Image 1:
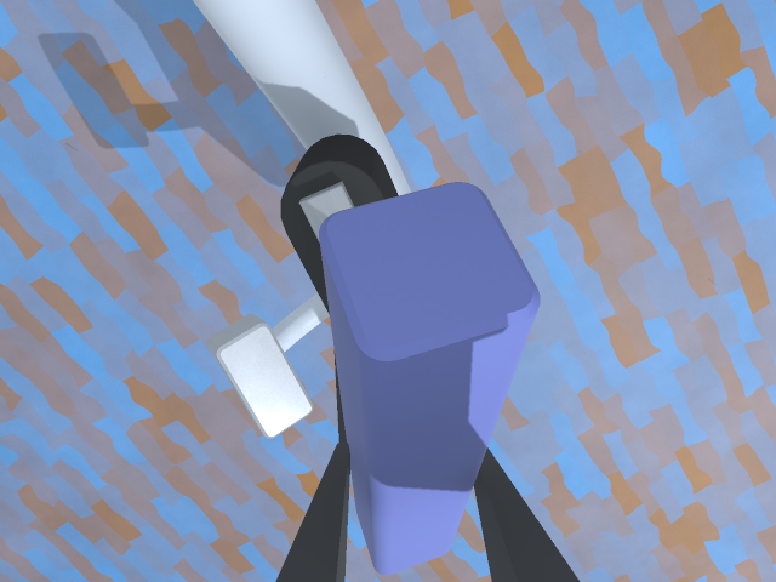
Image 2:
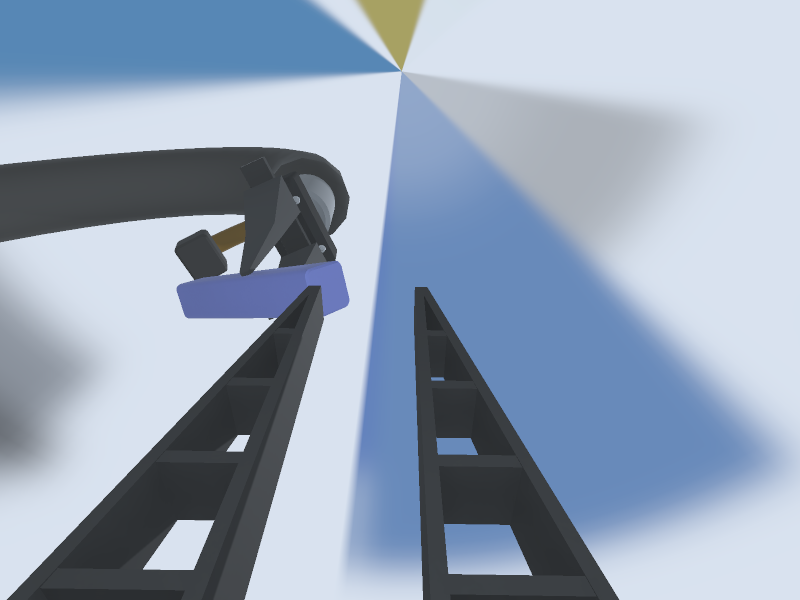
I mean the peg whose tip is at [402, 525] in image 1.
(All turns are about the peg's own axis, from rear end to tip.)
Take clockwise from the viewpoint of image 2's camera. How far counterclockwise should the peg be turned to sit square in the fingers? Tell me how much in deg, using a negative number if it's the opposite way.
17.7

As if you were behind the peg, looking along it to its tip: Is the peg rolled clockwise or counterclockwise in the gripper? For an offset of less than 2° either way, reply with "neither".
counterclockwise
